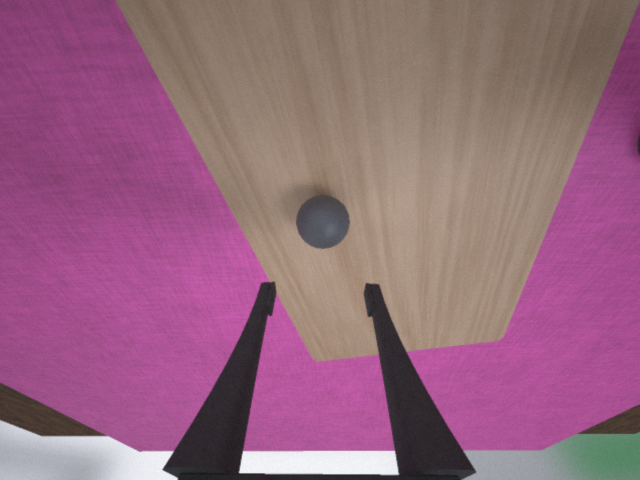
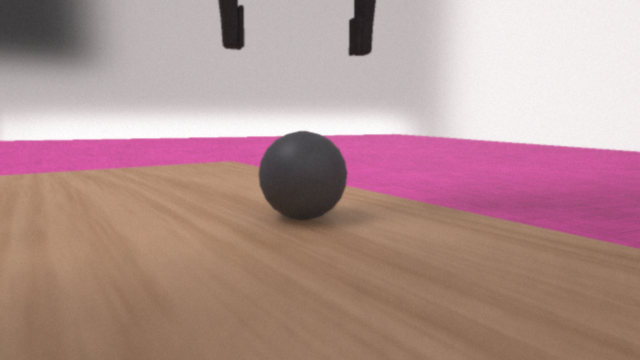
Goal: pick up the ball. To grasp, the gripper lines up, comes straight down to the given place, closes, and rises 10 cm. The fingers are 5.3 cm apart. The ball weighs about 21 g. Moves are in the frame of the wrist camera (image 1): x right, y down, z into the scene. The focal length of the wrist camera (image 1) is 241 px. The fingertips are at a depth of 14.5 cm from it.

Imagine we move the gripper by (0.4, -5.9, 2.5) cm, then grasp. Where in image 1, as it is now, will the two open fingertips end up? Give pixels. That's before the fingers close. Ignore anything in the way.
(288, 196) and (363, 197)

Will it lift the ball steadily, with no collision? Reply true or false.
false

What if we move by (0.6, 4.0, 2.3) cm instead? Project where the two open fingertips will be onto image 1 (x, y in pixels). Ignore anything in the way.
(291, 337) and (367, 338)

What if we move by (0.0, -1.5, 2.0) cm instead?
(281, 259) and (359, 260)

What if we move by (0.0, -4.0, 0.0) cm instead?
(276, 219) and (364, 220)
